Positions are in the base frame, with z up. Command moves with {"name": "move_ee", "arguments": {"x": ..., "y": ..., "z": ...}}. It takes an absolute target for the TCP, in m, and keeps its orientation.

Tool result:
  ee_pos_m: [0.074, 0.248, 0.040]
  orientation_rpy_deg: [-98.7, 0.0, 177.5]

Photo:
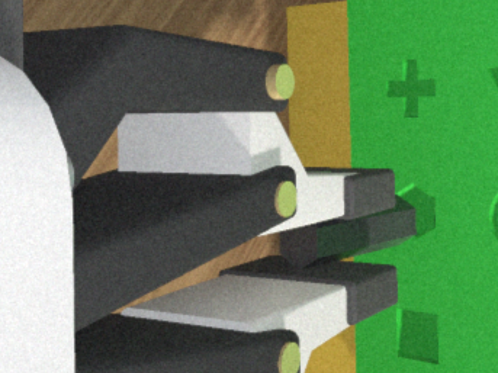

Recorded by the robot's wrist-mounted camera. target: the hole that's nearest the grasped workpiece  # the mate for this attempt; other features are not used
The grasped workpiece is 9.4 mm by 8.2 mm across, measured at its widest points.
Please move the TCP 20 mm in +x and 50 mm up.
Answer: {"name": "move_ee", "arguments": {"x": 0.094, "y": 0.248, "z": 0.090}}
